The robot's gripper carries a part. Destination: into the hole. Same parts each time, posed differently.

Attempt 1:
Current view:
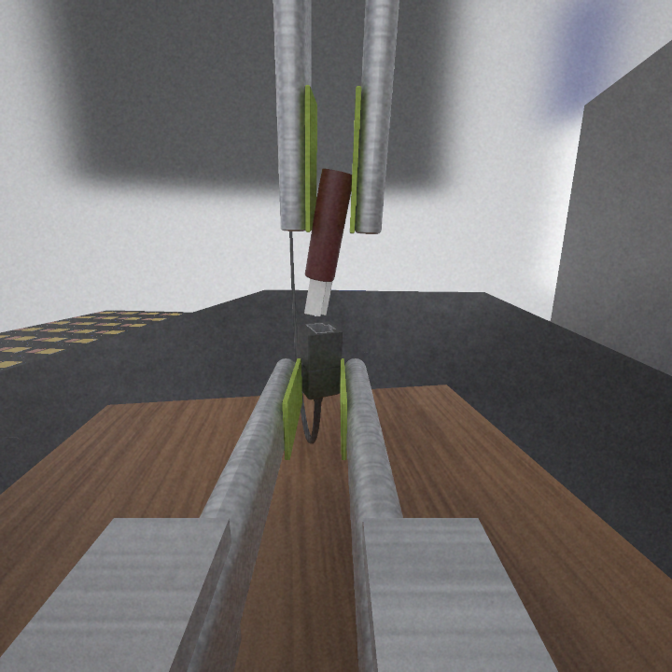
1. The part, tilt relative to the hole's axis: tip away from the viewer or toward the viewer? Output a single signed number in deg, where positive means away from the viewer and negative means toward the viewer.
2.1

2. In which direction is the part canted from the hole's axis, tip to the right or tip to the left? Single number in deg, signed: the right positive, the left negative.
-8.8

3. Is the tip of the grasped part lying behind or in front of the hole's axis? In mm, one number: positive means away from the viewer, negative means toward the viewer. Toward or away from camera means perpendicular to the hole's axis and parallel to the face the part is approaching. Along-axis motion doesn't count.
-3
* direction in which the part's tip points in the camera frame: [-0.19, 0.92, 0.35]
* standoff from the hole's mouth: 9 mm

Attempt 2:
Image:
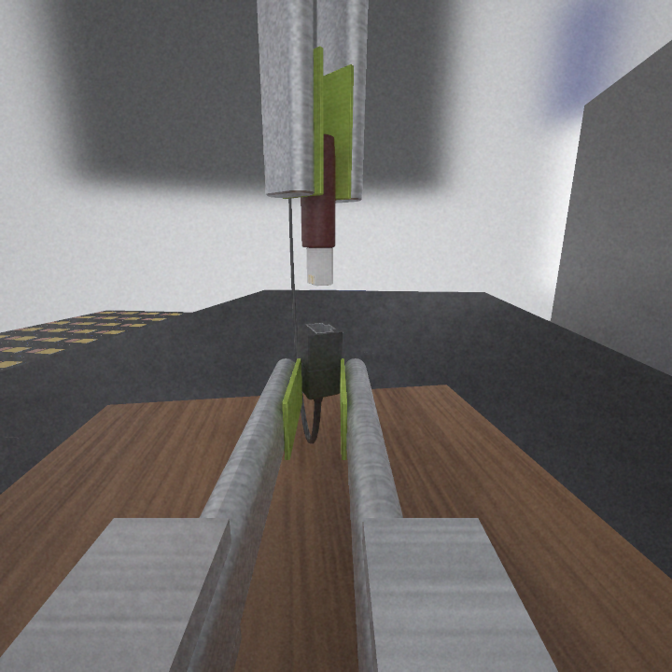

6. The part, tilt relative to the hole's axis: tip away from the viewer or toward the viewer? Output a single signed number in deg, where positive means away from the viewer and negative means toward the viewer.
-4.4

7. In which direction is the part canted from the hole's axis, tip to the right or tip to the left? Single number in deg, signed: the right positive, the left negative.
1.8

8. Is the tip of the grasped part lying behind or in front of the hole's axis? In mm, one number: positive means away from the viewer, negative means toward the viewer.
-1
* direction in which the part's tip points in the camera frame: [0.00, 0.96, 0.26]
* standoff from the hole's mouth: 20 mm

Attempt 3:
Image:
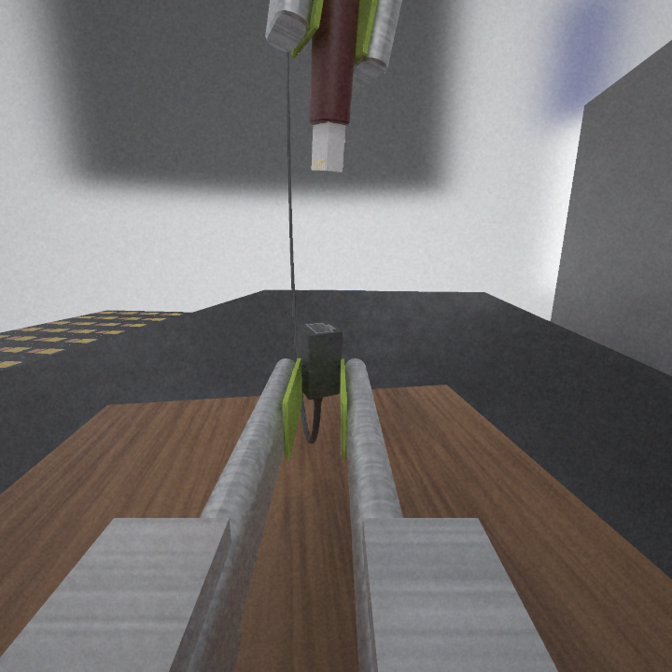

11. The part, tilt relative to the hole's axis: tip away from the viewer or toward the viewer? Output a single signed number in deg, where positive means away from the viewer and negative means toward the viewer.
5.9

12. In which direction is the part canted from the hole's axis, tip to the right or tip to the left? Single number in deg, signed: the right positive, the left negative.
-2.1

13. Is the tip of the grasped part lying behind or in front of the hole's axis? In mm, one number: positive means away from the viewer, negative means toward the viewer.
-3
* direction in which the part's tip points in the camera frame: [-0.07, 0.90, 0.43]
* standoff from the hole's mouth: 63 mm

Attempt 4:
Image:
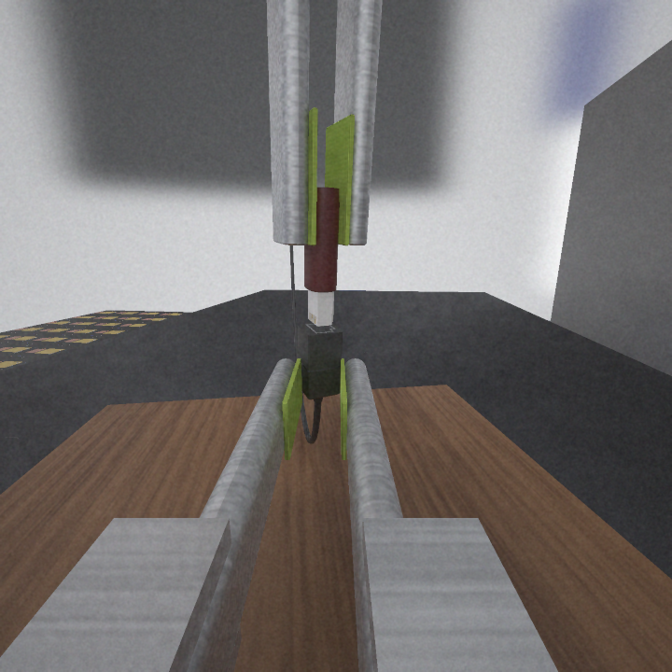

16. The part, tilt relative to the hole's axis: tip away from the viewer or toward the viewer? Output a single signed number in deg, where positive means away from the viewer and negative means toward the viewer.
0.0

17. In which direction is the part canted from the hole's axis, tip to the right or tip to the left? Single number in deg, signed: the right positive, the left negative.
0.0

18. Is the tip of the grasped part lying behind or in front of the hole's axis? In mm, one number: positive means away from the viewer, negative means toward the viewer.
0
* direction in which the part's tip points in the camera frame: [-0.03, 0.94, 0.33]
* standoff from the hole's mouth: 3 mm
